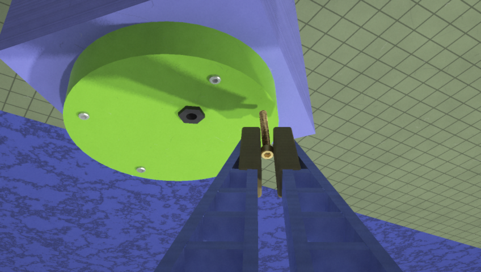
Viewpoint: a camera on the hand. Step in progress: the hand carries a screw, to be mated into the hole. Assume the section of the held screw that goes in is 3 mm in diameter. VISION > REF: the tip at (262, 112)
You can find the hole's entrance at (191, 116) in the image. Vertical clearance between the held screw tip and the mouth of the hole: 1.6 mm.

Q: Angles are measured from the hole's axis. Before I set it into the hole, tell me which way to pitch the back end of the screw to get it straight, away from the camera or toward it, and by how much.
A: Away from the camera by 11°

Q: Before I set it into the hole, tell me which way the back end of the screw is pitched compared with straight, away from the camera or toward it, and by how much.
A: Toward the camera by 11°

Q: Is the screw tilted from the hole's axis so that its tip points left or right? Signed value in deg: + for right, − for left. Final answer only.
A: 0

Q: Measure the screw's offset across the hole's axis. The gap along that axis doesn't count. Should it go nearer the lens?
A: No

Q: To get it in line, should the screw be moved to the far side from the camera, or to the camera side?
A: To the far side from the camera, 3 mm.
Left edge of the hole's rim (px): (186, 116)
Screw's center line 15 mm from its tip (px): (265, 140)
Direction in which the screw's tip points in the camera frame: [-0.04, -0.69, 0.72]
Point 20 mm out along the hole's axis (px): (190, 160)
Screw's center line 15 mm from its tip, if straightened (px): (265, 145)
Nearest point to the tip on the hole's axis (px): (191, 119)
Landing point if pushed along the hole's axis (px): (262, 109)
